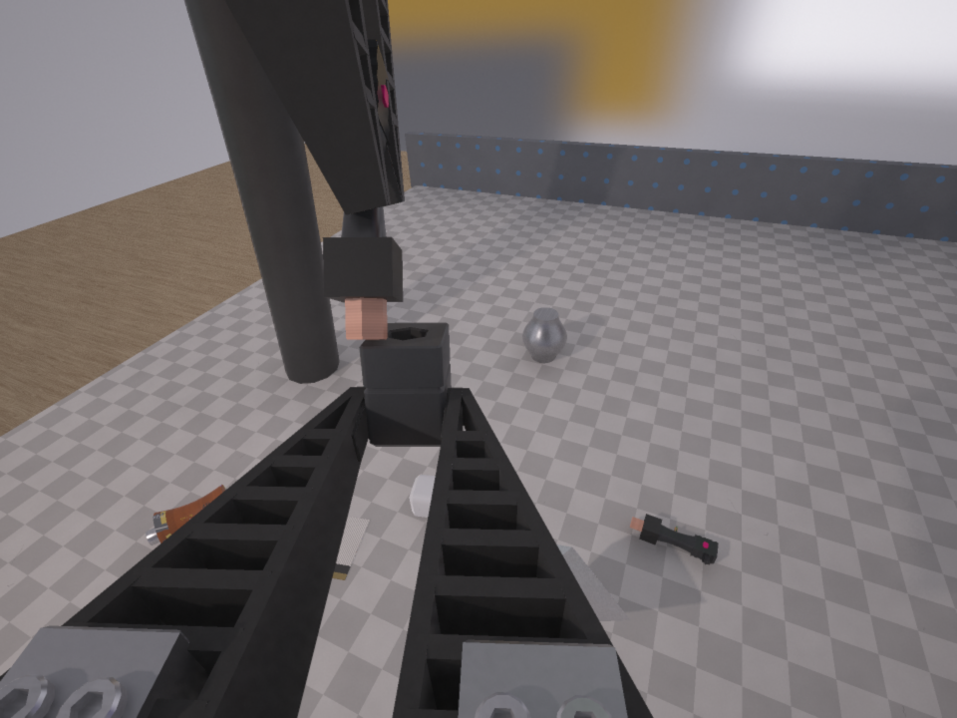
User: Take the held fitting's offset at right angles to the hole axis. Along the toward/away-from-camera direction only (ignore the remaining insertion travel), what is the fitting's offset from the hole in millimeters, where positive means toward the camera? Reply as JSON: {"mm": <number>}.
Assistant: {"mm": 6.9}
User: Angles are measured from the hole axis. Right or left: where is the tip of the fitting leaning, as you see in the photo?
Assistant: left
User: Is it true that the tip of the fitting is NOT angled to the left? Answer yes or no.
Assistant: no
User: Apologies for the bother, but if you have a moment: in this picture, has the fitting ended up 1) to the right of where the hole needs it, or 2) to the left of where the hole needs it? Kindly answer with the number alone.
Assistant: 2
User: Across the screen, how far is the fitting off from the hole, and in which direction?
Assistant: 8.4 mm to the left
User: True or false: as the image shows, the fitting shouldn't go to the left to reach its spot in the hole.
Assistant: True
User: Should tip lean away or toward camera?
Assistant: away
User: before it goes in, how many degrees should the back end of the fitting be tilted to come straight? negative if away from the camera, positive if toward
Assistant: +17.2°
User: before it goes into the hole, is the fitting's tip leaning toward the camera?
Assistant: yes
